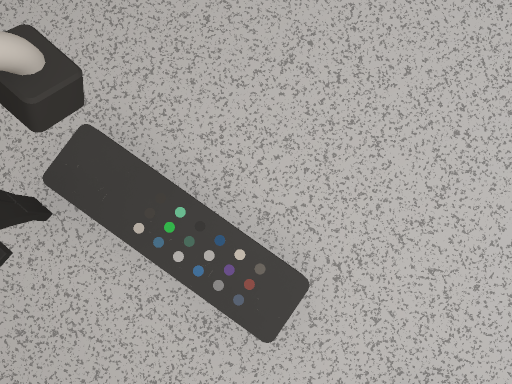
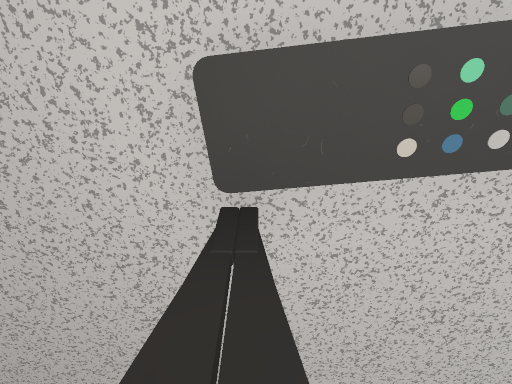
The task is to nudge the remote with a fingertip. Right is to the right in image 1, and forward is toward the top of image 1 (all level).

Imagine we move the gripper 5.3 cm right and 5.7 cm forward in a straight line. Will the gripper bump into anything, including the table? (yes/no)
yes
